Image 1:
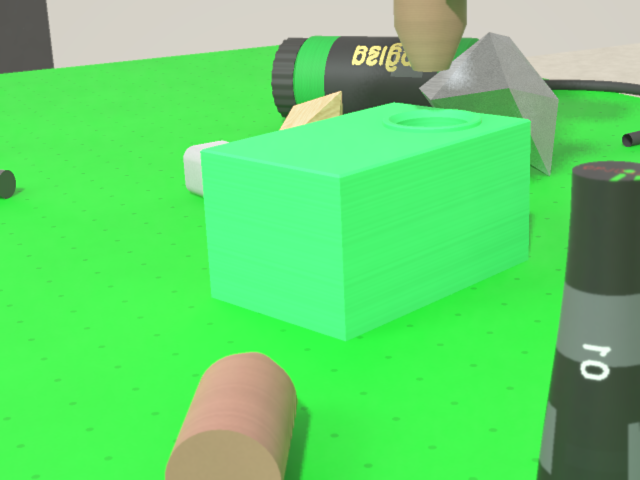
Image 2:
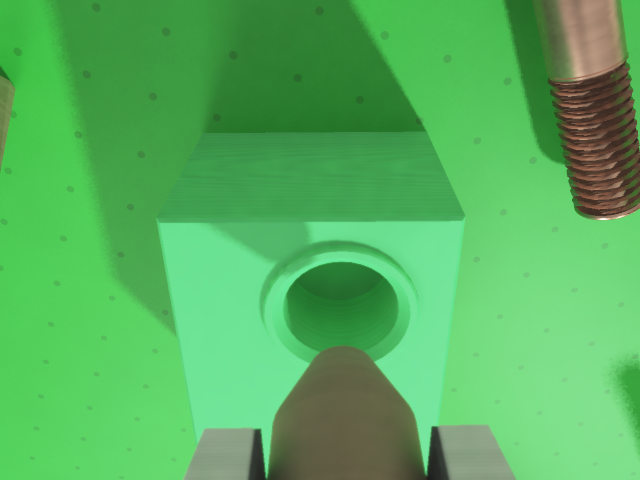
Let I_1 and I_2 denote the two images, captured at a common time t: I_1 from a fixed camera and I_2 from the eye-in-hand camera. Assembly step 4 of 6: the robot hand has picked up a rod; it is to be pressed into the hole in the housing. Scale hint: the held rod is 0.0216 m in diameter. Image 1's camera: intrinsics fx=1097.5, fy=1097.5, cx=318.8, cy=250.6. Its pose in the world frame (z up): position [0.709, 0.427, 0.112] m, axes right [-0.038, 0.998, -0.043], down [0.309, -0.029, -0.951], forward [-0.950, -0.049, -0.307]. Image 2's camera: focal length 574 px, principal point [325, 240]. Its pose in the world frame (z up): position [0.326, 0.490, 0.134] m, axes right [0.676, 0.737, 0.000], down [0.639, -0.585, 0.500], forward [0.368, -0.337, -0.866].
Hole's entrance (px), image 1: [431, 117]
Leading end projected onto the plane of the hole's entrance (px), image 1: [431, 117]
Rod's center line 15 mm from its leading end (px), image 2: [344, 442]
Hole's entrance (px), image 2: [341, 316]
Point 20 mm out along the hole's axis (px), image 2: [344, 393]
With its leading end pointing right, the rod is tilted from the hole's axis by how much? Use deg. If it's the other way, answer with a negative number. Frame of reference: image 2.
0
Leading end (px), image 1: [431, 68]
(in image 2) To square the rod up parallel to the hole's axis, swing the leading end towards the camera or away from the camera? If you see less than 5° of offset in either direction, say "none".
none
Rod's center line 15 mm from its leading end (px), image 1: [430, 18]
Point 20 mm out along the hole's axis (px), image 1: [431, 51]
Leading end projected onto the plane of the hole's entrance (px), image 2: [340, 316]
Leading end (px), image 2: [342, 370]
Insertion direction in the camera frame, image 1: [0.04, 0.95, 0.31]
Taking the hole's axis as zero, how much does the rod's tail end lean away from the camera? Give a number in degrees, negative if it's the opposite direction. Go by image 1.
0
